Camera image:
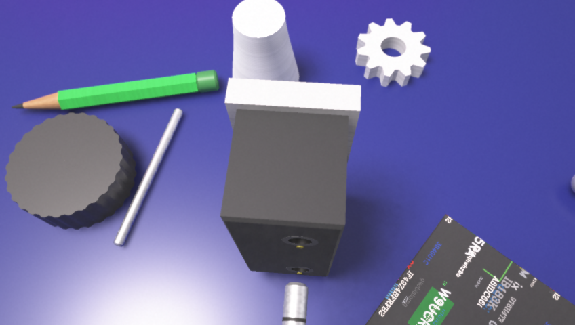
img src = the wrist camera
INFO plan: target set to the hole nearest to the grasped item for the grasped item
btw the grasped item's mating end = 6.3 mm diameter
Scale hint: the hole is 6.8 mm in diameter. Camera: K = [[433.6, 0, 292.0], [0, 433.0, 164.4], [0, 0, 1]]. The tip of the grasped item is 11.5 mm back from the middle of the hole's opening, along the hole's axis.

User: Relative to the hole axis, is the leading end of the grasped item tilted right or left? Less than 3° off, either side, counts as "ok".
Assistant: ok
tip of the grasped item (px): [297, 283]
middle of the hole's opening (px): [300, 241]
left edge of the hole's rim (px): [288, 240]
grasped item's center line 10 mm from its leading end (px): [294, 322]
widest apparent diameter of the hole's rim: 24 px
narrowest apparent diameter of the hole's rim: 6 px
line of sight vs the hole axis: 76°
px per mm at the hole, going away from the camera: 0.9
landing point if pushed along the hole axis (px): [300, 242]
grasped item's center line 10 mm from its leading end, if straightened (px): [294, 322]
